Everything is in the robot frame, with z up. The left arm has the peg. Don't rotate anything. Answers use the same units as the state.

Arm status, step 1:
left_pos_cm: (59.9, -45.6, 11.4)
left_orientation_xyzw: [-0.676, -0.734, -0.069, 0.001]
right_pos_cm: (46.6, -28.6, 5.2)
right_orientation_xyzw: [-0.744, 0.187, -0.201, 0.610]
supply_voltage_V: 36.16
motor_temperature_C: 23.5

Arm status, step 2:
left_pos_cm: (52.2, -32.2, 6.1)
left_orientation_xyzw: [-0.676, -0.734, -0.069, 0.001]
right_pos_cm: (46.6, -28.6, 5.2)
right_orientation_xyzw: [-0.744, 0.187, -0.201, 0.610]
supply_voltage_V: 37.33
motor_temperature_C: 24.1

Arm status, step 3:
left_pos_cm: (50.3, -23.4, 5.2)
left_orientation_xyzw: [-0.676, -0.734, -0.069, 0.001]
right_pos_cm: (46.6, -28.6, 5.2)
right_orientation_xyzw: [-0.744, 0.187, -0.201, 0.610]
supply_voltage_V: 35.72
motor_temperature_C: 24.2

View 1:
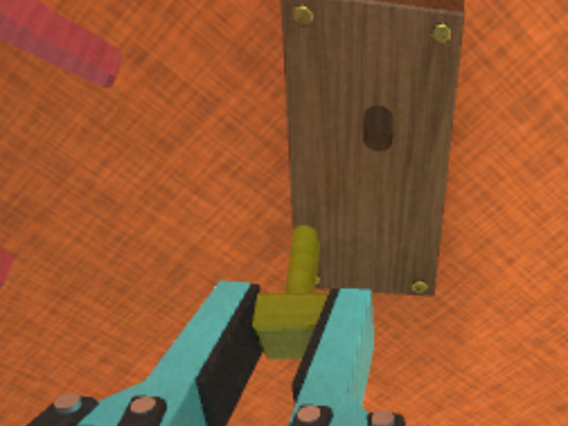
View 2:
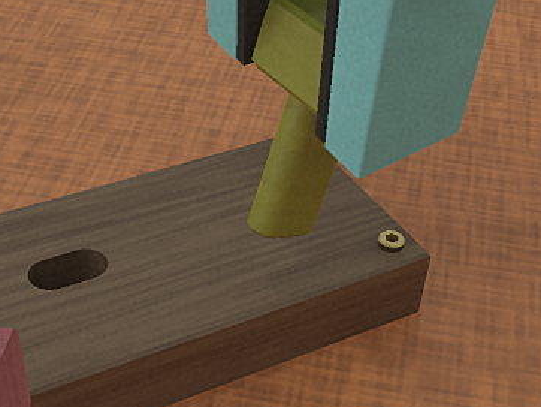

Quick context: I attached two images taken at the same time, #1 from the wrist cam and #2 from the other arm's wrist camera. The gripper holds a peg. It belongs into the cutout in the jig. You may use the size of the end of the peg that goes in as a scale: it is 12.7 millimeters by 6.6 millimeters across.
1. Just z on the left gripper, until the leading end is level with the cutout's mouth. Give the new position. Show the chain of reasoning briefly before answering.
Now at (50.3, -23.4, 5.2)
Move by (0.0, 0.0, -1.1)
x: 50.3 + 0.0 = 50.3
y: -23.4 + 0.0 = -23.4
z: 5.2 - 1.1 = 4.1
So: (50.3, -23.4, 4.1)
